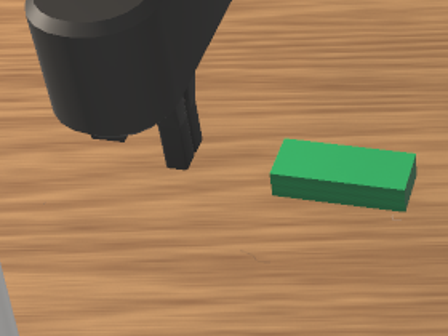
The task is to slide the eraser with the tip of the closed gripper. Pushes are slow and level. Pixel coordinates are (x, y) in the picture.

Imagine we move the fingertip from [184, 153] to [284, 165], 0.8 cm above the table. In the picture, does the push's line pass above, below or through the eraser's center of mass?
Through it

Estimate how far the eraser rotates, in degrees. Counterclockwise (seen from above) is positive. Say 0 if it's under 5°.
0
